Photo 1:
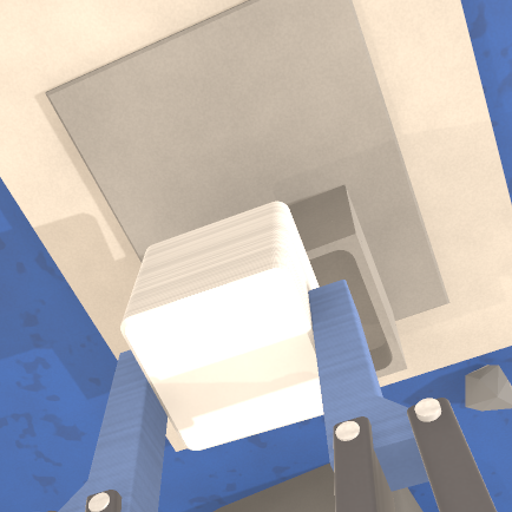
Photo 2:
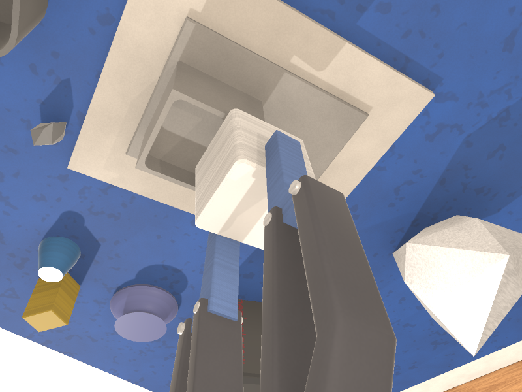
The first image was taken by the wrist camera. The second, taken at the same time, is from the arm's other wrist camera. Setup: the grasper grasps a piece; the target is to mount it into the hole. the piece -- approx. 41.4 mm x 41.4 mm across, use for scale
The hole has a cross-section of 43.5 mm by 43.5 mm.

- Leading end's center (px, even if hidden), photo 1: (240, 286)
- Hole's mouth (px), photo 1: (303, 332)
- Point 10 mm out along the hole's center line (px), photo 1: (304, 352)
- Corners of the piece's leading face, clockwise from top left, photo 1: (147, 249), (282, 201), (329, 322), (203, 362)
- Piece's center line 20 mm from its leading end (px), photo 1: (237, 322)
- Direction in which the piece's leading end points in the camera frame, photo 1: [0.03, -0.54, 0.84]
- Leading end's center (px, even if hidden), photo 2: (248, 155)
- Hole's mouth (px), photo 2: (199, 150)
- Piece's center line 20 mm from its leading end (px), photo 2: (252, 179)
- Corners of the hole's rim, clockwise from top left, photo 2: (175, 96), (258, 134), (219, 196), (142, 166)
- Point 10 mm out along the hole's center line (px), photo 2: (198, 162)
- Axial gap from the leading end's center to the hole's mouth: 2 mm
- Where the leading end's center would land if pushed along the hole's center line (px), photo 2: (248, 152)
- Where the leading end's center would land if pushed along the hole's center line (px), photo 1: (240, 282)
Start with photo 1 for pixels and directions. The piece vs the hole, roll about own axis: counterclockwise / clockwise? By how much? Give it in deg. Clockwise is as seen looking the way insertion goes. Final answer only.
1° clockwise
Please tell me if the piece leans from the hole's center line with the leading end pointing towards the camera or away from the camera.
Away
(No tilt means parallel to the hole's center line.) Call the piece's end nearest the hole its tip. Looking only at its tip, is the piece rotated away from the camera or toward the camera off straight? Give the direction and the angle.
Away from the camera, 3°
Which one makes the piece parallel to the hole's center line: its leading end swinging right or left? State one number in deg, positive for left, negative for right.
+1
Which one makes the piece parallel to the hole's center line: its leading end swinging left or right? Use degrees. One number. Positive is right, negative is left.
-1
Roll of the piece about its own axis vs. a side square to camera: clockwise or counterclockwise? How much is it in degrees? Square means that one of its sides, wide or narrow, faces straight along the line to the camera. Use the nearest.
26° counterclockwise
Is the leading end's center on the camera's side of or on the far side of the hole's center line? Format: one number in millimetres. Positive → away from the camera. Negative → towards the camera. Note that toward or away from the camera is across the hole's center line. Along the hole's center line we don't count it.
-17
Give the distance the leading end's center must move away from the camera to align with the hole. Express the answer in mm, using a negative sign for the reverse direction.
+17
